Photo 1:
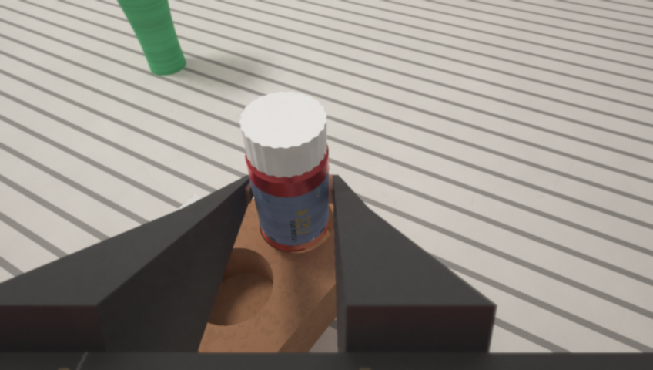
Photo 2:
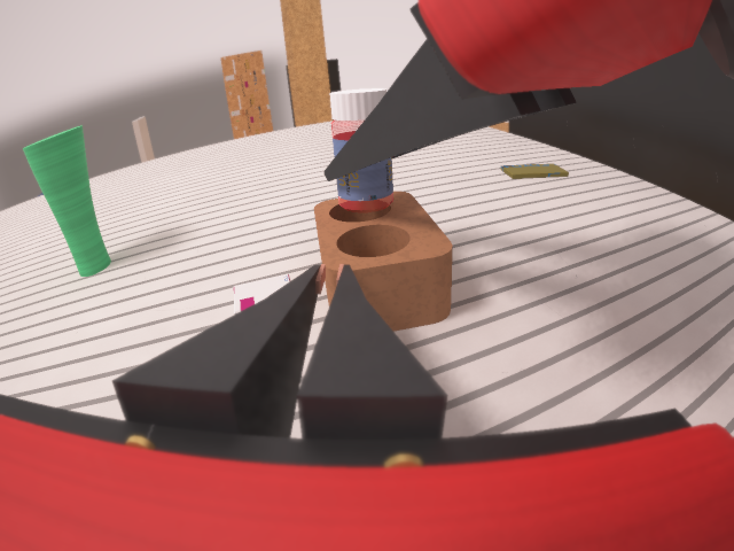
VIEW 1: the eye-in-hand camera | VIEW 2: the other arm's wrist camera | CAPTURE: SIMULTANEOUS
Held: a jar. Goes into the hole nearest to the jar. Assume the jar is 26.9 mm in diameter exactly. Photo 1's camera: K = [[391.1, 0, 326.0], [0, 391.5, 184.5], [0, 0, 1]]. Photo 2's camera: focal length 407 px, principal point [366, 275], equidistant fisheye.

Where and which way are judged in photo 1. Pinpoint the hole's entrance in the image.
[296, 220]
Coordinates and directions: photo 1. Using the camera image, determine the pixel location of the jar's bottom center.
[295, 225]
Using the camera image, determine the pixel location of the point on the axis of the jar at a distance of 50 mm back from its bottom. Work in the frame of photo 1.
[284, 131]
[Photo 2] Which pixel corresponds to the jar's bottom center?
[366, 204]
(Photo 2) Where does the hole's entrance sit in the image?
[360, 209]
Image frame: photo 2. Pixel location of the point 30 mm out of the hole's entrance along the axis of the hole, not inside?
[354, 151]
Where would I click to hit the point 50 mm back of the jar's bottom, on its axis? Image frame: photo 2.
[358, 102]
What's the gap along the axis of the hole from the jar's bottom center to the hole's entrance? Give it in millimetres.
3.8 mm
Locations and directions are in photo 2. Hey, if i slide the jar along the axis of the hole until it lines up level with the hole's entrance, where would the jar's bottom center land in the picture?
[367, 211]
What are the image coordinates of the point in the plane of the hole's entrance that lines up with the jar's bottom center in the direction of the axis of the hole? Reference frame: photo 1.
[295, 230]
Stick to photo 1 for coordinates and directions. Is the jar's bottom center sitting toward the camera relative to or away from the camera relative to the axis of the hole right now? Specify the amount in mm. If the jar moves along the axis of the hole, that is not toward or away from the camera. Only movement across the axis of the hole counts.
Toward, 4.8 mm
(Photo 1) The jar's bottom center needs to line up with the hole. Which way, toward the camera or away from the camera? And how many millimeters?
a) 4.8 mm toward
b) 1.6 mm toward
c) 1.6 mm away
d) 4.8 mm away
d
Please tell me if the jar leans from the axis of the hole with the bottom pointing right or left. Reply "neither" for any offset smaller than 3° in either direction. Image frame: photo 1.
neither
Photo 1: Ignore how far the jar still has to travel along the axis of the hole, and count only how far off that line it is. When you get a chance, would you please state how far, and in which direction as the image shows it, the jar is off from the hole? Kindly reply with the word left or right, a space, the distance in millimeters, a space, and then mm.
left 0.9 mm
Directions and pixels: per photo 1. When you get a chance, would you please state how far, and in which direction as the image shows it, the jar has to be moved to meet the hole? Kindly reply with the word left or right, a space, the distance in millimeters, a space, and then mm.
right 0.9 mm
